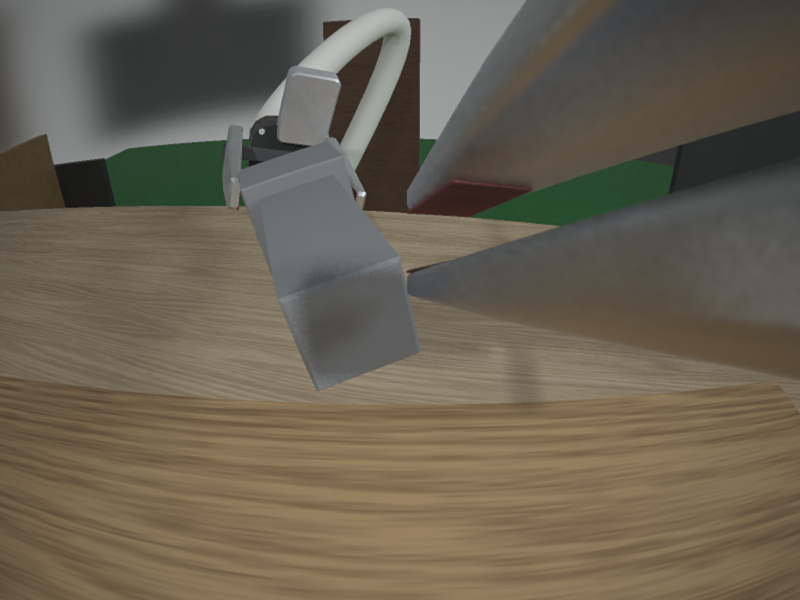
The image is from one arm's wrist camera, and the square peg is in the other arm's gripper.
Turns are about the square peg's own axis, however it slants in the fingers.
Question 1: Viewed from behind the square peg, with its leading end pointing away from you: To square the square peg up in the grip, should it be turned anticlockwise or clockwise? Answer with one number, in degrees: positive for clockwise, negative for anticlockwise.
-26
